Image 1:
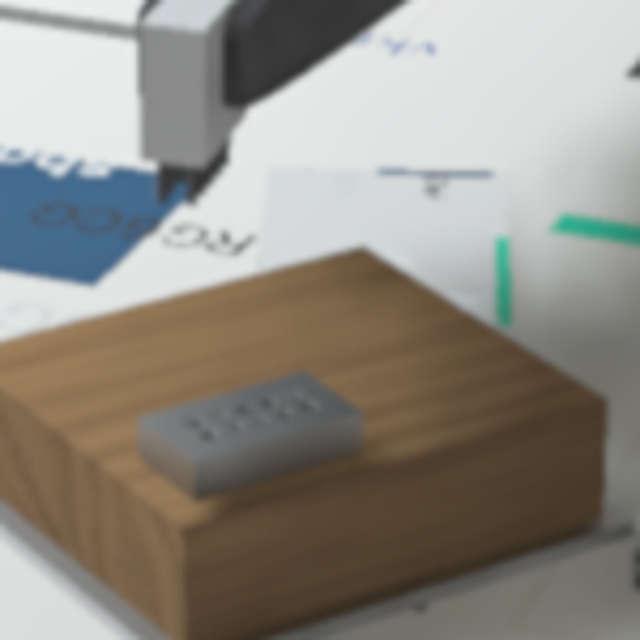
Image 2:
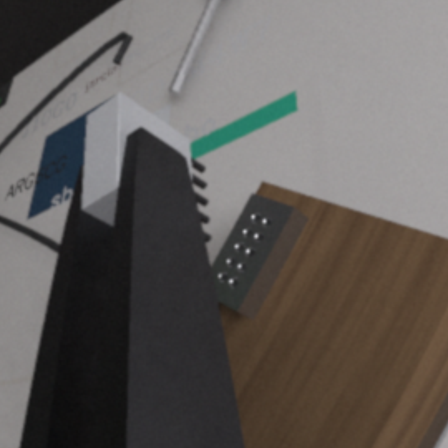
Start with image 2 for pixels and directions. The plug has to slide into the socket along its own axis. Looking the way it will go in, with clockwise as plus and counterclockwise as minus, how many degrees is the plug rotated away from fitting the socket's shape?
-42°
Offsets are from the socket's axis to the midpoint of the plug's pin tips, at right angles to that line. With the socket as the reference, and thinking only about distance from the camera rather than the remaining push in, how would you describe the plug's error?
Closer to the camera than the target
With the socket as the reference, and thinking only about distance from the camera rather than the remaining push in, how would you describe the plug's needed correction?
Further from the camera
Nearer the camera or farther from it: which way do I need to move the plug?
Farther from it.
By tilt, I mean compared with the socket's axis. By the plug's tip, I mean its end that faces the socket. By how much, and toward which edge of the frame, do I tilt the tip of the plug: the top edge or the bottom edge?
2° toward the bottom edge
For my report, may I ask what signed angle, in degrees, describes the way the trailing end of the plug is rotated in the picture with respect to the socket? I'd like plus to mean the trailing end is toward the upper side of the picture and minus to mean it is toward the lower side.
-2°
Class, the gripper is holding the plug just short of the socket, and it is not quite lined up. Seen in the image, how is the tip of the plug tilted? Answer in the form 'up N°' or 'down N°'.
up 2°
